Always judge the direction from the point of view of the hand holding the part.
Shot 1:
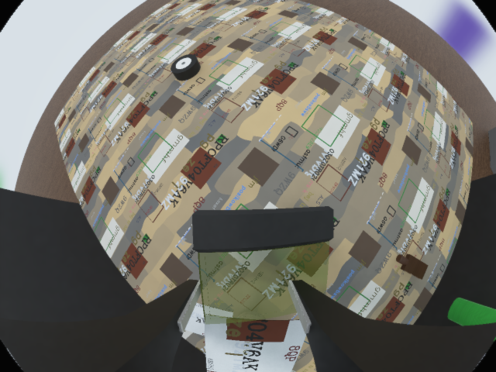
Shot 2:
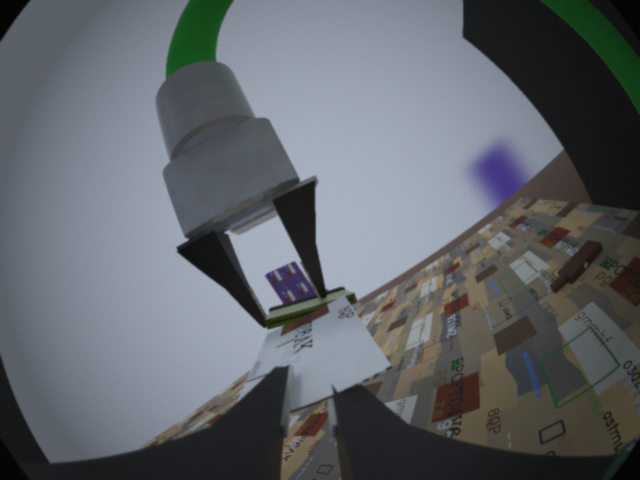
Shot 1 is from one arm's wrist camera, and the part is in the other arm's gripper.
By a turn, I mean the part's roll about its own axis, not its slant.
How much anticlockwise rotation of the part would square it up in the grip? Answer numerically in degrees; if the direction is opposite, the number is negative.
-27
